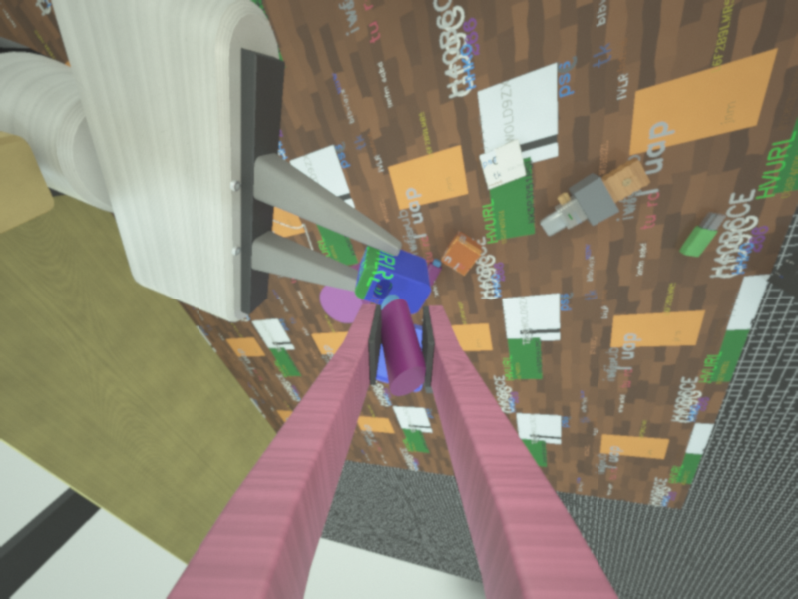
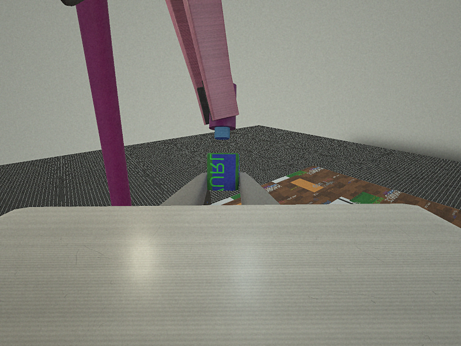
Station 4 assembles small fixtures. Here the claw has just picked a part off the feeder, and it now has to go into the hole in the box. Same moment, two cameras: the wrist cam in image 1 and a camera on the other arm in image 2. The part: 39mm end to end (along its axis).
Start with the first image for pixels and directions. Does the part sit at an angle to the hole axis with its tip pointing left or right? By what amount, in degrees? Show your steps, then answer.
Tip at (390, 302)
30 mm back along its center line: (403, 359)
If it were straight, that would be at (387, 356)
The difference has a component of 15.8 px right
At about 2.74 px/mm, that's 15.8 / 2.74 = 5.8 mm
Its tail end leans asin(5.8 / 30) = 11° that way, so its tip points left
Final answer: 11 degrees left
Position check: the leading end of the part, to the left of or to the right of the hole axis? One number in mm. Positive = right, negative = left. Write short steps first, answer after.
Tip at (390, 302), hole at (382, 288)
Gap along the axis ≈ 10.3 mm
Pushed straight in, it lands at (390, 288)
Its miss has a component of 7.5 px right
Scale that way ≈ 2.11 px/mm
Offset = 7.5 / 2.11 = 3.6 mm
Final answer: 3.6
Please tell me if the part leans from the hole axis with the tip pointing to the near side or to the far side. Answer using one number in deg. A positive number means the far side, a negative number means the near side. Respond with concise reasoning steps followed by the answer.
Tip at (390, 302)
30 mm back along its center line: (403, 359)
If it were straight, that would be at (387, 356)
The difference has a component of 3.7 px to the far side
At about 1.75 px/mm, that's 3.7 / 1.75 = 2.1 mm
Its tail end leans asin(2.1 / 30) = 4° that way, so its tip points to the near side
Final answer: -4
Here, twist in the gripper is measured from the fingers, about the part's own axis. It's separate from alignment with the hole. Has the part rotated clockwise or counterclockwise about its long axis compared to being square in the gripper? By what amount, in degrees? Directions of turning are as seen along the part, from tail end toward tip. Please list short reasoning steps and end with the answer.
Across its tip, its midline runs from (383, 301) to (396, 303)
Square in the fingers, that would run from (383, 303) to (396, 301)
So it's rolled about 23° clockwise
Final answer: 23 degrees clockwise
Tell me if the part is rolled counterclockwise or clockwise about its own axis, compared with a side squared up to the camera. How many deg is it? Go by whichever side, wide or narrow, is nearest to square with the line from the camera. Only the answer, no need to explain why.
32 degrees clockwise
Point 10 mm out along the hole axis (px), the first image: (381, 302)
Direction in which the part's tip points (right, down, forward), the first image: [-0.19, -0.69, 0.70]
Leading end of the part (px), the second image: (222, 138)
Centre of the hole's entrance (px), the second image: (223, 153)
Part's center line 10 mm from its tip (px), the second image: (222, 124)
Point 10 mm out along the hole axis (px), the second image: (223, 138)
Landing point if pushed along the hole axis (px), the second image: (222, 153)
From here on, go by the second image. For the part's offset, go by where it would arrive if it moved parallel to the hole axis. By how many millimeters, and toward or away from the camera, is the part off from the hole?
3.4 mm away from the camera.
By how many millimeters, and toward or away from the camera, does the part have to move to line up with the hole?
3.4 mm toward the camera.
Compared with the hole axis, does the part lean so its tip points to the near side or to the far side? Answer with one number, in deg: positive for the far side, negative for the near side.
-12
